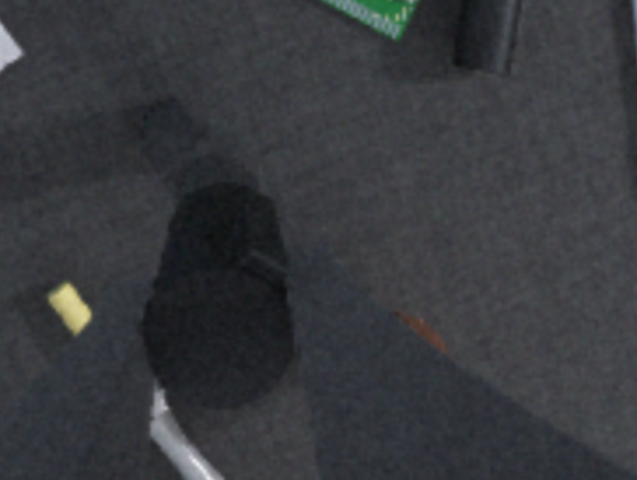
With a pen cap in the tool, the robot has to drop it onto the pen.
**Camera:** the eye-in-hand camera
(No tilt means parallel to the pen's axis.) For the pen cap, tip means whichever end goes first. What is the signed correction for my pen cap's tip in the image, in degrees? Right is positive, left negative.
-8°
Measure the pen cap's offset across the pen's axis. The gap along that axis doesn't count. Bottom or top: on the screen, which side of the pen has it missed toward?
bottom
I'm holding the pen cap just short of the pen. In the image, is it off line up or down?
down
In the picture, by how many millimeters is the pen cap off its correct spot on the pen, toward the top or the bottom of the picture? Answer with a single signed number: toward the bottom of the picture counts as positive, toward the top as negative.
+1.9 mm
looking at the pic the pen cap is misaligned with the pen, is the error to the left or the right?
to the left
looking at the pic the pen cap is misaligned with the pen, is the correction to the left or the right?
to the right
